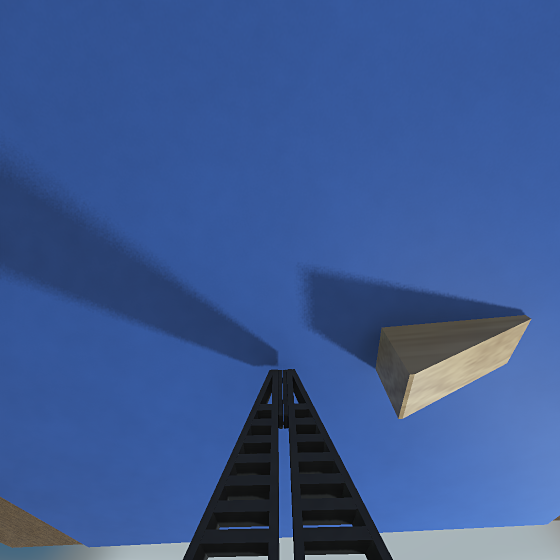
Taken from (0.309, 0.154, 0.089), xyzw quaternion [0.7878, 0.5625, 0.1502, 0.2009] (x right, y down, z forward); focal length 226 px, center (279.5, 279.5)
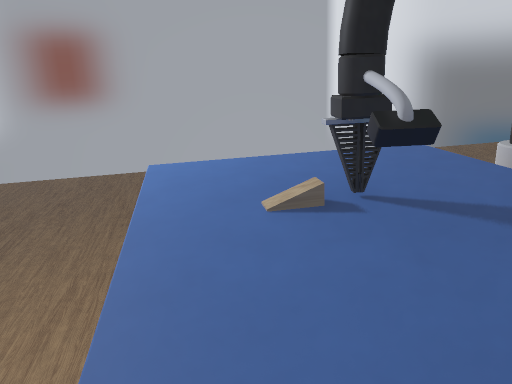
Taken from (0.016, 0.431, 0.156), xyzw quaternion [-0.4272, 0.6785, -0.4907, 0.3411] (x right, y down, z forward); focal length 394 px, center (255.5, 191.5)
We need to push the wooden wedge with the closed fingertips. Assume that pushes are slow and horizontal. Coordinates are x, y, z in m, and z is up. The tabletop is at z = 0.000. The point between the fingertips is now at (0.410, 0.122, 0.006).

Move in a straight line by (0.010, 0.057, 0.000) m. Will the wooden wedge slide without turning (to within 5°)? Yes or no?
Yes
